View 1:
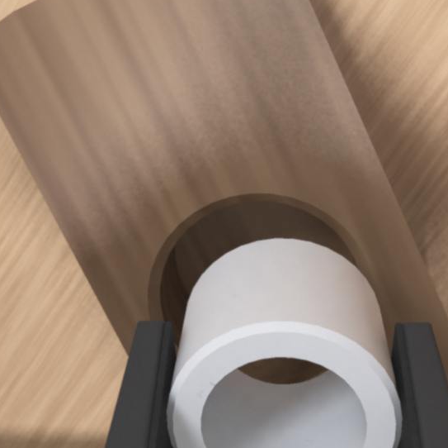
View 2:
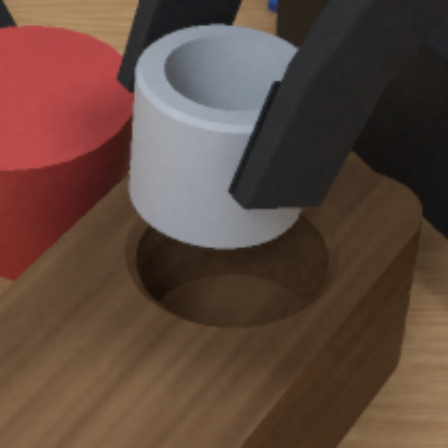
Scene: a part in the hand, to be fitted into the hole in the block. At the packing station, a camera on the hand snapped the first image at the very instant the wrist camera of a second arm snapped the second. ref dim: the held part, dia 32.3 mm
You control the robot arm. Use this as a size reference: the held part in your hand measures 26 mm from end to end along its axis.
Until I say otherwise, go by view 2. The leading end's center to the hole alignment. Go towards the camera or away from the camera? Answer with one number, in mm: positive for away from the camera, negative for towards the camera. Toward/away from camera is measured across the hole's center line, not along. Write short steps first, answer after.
View 2: leading end at (216, 191), hole at (232, 249)
View 1: leading end at (282, 326), hole at (260, 302)
Let g be the gap along the axis, d the offset away from view 2's camera, and s the offset to the right in view 2
s ≈ -3.1 mm
In view 2 it looks 10.6 mm out along the axis: 0.72 g + 0.69 d + 0.01 s = 10.6
In view 1 it looks 3.8 mm across the axis (right is positive): 0.87 d - 0.5 s = 3.8
Solving: g = 12.3 mm, d = 2.6 mm
=> -2.6

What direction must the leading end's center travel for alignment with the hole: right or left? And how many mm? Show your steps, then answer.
Leading end at (216, 191), hole at (232, 249)
Gap along the axis ≈ 12.2 mm
Pushed straight in, it lands at (216, 239)
Its miss has a component of 16.1 px left
Scale that way ≈ 5.23 px/mm
Offset = 16.1 / 5.23 = 3.1 mm
=> 3.1 mm right

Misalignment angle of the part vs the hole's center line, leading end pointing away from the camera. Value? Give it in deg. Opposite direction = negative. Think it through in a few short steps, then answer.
If it were straight, the part would be seen about 49° from end-on
It's seen about 52° from end-on
Its tail end leans 52 - 49 = 3° away from the camera, so its leading end points towards the camera
=> -3

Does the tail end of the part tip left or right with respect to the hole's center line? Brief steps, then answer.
Leading end at (216, 191)
20 mm back along its center line: (226, 100)
If it were straight, that would be at (216, 103)
The difference has a component of 10.3 px right
At about 5.76 px/mm, that's 10.3 / 5.76 = 1.8 mm
Its tail end leans asin(1.8 / 20) = 5° that way, so its leading end points left
=> Right
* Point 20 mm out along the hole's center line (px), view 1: (257, 355)
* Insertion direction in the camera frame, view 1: [0.07, -0.25, 0.96]
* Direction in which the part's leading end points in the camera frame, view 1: [0.07, -0.36, 0.93]
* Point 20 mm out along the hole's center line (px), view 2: (233, 168)
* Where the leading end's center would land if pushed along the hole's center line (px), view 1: (282, 296)

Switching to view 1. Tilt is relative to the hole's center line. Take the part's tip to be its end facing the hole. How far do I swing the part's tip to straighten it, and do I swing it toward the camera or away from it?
6°, away from the camera

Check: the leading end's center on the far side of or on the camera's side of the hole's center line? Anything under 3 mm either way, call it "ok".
ok
